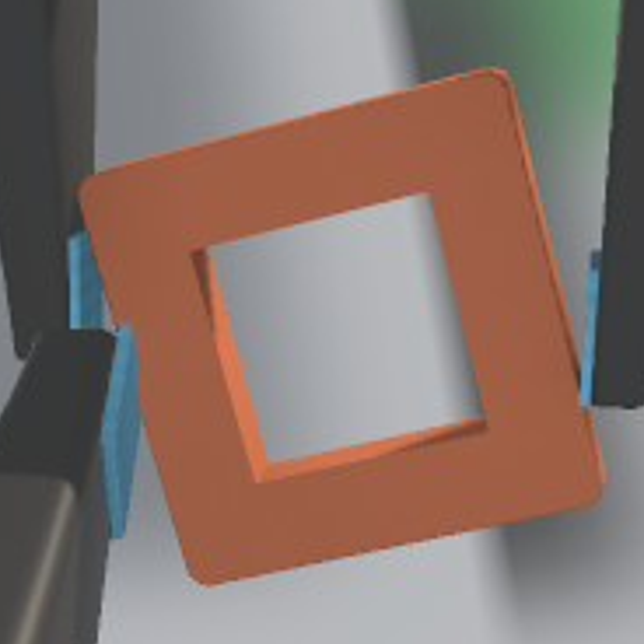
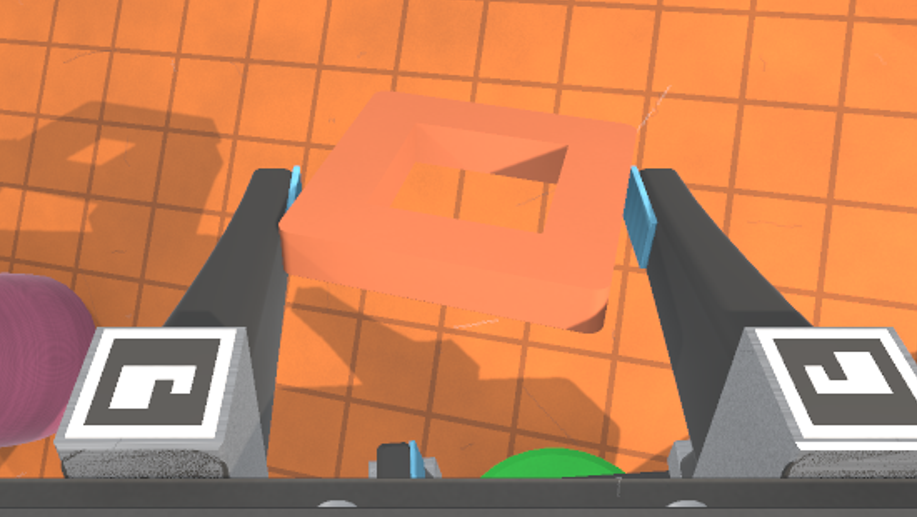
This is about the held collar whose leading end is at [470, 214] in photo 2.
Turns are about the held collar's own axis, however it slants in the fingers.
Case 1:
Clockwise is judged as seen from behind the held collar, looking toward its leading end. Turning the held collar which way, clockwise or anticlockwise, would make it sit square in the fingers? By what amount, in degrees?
17° anticlockwise
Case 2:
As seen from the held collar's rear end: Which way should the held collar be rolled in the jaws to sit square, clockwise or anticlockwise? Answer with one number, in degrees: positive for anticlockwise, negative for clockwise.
+17
